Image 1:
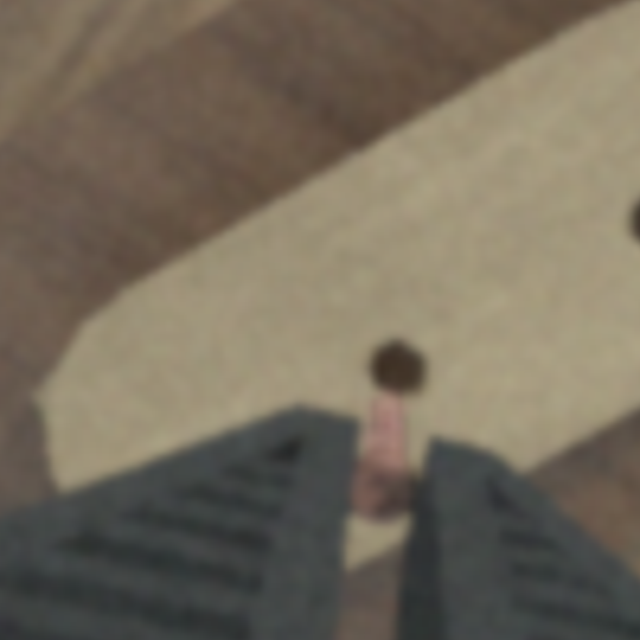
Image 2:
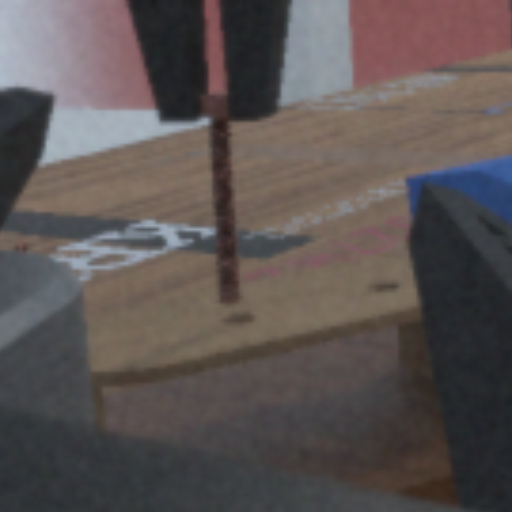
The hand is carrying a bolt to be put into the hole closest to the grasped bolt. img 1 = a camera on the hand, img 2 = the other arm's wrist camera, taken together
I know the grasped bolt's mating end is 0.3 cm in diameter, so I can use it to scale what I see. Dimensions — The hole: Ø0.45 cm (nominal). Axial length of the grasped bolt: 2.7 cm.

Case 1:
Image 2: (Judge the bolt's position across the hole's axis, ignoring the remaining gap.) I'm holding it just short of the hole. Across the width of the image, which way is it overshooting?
To the left.

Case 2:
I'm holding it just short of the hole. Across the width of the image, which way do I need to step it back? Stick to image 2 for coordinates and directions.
To the right.

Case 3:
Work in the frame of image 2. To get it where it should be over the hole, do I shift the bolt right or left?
right

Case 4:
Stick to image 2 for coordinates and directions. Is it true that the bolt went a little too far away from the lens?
No
